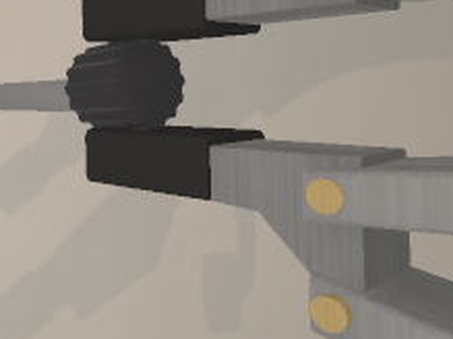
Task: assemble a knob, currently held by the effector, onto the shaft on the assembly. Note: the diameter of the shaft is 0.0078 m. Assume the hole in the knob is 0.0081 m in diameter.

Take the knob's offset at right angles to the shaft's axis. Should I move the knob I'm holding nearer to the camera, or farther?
I should move it farther.
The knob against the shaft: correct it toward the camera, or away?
away
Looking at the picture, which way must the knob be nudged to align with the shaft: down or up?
Down
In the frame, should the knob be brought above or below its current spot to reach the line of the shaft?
Below
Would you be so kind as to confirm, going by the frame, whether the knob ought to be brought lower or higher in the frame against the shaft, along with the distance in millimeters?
Lower, 2 mm
